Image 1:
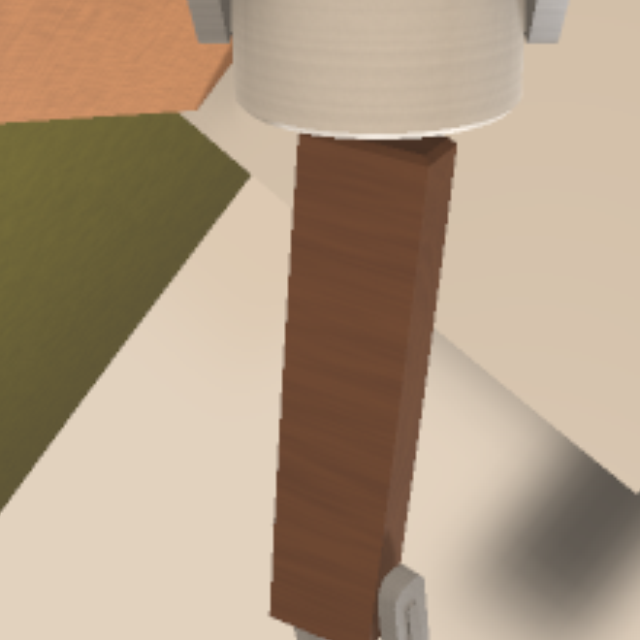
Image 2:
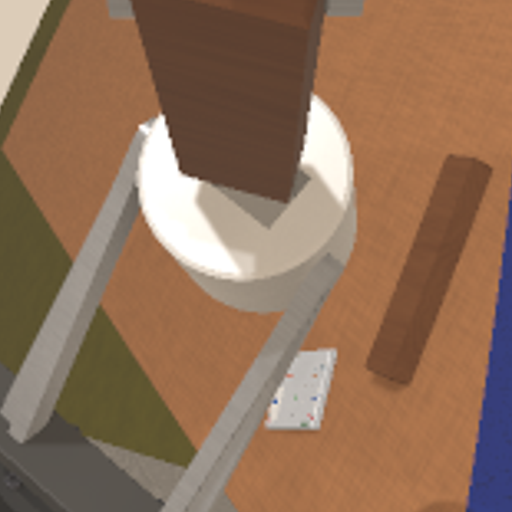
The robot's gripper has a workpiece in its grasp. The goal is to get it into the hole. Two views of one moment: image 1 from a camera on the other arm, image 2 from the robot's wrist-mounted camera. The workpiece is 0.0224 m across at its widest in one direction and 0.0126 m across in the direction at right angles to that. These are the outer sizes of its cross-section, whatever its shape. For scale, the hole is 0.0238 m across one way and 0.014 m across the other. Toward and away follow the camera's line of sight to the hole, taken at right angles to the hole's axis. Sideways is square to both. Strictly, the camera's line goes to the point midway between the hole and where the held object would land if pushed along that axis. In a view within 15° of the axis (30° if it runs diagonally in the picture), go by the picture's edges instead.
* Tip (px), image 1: (379, 132)
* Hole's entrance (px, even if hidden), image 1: (379, 95)
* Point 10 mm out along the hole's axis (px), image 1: (379, 155)
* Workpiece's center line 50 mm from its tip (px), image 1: (353, 395)
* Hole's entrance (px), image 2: (245, 168)
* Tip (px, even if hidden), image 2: (242, 161)
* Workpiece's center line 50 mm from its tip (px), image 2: (238, 92)
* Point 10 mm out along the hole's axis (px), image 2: (240, 156)
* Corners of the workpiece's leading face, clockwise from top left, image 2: (202, 125), (297, 150), (283, 197), (188, 172)
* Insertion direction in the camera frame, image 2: [0.10, 0.25, 0.96]
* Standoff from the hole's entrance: 6.0 mm
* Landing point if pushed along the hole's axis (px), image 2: (245, 168)
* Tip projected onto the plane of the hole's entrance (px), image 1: (379, 95)
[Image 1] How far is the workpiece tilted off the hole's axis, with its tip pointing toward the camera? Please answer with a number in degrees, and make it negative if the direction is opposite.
2
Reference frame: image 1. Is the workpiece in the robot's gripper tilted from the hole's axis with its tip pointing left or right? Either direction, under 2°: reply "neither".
Right
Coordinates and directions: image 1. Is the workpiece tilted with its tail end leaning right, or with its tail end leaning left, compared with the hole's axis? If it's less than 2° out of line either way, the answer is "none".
Left
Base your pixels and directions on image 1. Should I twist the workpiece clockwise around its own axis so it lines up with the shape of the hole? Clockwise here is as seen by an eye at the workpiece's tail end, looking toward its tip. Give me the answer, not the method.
Yes
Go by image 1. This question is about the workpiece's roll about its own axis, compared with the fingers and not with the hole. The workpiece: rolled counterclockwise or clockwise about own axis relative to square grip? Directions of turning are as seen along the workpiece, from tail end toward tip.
Clockwise
